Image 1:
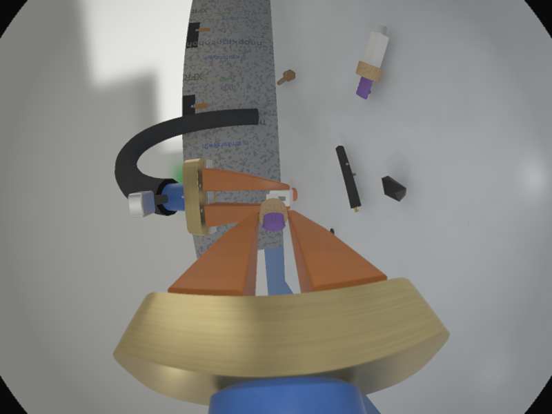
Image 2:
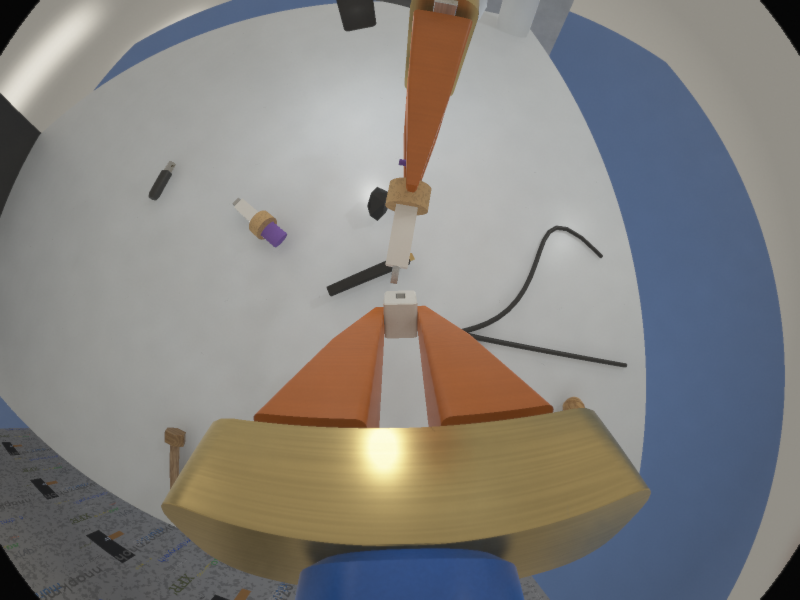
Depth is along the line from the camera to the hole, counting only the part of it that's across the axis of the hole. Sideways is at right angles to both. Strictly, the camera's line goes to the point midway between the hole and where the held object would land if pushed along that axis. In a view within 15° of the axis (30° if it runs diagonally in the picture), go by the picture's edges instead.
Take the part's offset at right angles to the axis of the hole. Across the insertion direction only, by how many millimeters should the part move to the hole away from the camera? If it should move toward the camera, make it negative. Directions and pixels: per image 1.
-5.5 mm
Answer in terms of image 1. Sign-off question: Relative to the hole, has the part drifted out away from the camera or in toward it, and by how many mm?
Out away from the camera, 5.5 mm
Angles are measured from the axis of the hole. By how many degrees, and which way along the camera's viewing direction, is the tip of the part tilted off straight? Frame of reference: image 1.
11° away from the camera
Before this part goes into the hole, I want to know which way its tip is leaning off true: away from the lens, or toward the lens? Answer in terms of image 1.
Away from the lens
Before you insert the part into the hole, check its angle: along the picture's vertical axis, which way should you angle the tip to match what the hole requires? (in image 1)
Down
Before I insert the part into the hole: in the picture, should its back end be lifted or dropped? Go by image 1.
Lifted
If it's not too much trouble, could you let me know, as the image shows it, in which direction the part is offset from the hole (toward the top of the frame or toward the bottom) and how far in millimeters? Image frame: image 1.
Toward the top of the frame, 6.3 mm
